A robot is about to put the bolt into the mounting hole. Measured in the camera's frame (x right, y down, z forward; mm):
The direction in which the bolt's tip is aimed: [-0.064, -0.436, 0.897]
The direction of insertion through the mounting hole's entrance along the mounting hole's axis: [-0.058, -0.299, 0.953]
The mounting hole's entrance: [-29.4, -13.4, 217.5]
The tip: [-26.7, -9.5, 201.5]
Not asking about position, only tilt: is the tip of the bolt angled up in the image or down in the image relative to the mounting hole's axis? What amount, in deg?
up, 8.5°
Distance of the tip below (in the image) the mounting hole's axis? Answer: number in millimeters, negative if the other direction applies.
-1.1
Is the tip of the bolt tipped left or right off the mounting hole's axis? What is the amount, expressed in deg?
left, 0.4°
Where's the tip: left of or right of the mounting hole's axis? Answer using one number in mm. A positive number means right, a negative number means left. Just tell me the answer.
1.8
